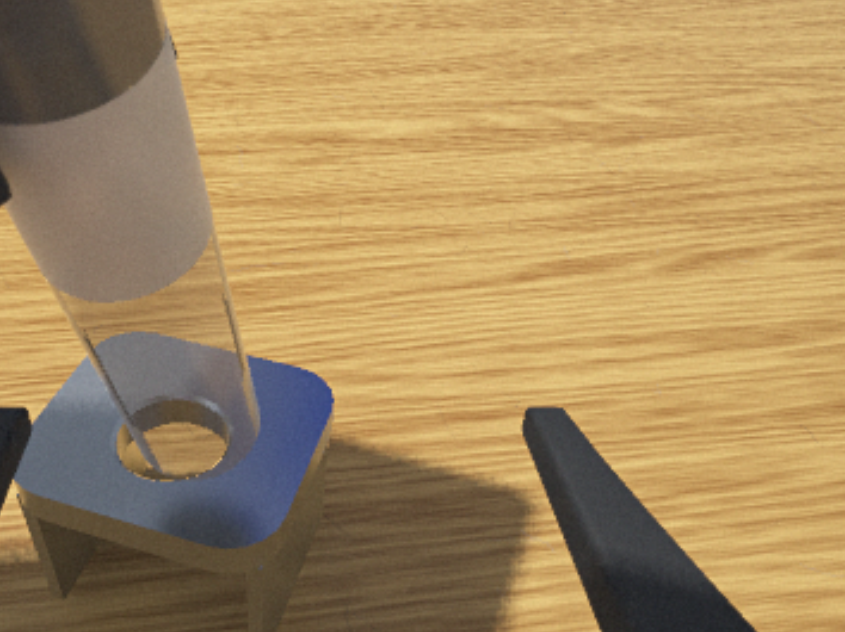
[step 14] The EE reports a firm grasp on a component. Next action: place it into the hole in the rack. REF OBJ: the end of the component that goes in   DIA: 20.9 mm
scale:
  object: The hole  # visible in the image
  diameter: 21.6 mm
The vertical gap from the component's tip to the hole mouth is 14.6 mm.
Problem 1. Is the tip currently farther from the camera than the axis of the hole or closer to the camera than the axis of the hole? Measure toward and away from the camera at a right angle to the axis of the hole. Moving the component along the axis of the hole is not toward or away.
Closer
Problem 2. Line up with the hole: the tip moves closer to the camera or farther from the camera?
Farther
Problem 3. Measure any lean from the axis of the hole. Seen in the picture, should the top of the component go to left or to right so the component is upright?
right
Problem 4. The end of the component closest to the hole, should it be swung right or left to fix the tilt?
It should be swung left.
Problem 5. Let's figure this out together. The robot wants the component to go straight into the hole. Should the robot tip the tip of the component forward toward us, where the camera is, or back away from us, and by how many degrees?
Forward toward us, 14 degrees.
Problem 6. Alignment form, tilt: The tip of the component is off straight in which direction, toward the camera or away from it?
The tip is off straight by 14° away from the camera.
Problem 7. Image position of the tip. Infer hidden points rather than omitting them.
(199, 426)
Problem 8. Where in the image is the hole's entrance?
(172, 435)
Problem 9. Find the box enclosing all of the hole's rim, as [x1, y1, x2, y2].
[115, 396, 228, 477]
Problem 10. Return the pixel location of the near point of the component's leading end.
(207, 476)
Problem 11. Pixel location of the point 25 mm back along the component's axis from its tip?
(165, 341)
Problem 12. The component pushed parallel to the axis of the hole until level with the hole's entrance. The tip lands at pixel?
(204, 483)
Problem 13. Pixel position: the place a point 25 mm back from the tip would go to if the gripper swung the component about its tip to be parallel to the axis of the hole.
(187, 306)
